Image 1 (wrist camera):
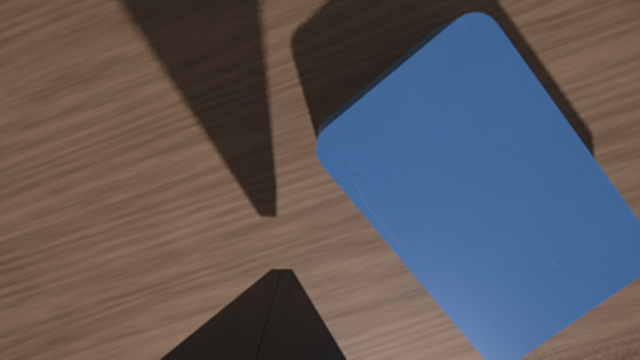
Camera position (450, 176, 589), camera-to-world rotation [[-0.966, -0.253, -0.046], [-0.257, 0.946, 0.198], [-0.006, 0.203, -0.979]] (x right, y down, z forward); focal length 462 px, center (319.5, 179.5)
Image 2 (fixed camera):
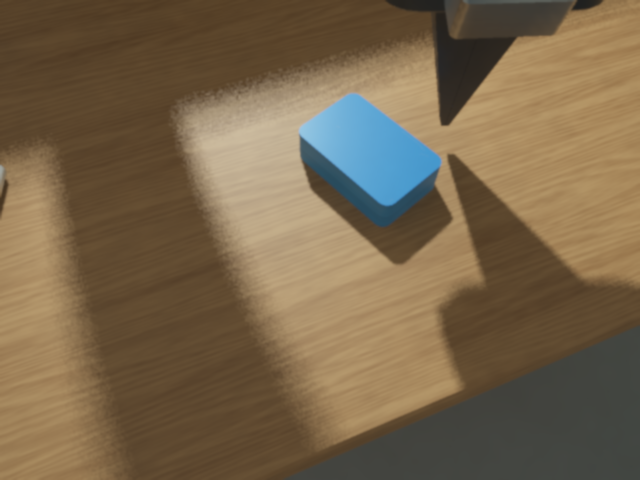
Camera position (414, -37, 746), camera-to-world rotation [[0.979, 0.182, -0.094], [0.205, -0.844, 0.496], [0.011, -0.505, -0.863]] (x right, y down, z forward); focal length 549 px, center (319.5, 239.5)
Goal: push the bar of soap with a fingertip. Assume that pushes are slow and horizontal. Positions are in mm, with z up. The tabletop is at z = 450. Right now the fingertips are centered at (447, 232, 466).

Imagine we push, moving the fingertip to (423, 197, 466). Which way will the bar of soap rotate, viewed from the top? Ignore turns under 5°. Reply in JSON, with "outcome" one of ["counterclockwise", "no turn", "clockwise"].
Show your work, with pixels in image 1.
The push goes from (282, 279) to (398, 184).
In image 1, it goes mostly right.
The center of mass is at (474, 192). Projected to the push's height, it's at (478, 195).
The push's line passes above the center of mass.
Pushing right, above the center of mass, turns it clockwise.
Answer: {"outcome": "clockwise"}

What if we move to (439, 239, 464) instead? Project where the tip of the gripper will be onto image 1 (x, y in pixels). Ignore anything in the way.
(302, 304)

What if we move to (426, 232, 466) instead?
(350, 296)

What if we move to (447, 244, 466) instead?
(272, 317)
